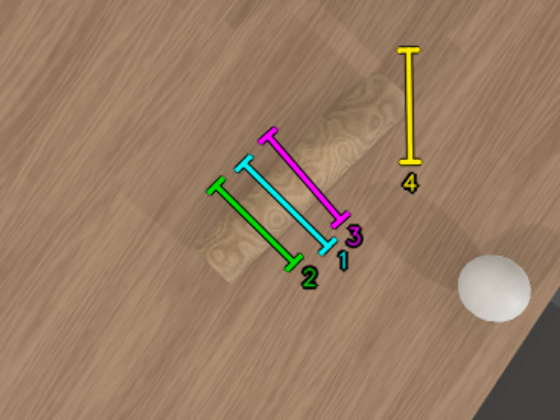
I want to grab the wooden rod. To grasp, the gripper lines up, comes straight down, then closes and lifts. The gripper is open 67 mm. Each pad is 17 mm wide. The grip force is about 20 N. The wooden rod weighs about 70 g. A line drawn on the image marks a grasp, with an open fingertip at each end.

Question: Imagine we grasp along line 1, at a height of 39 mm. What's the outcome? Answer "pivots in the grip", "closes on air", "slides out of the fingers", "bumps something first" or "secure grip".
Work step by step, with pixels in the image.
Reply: Open fingertips: (243, 163) and (327, 246)
Way in: clear.
Between the pads: nothing. They close 8 mm short of it.
Answer: closes on air
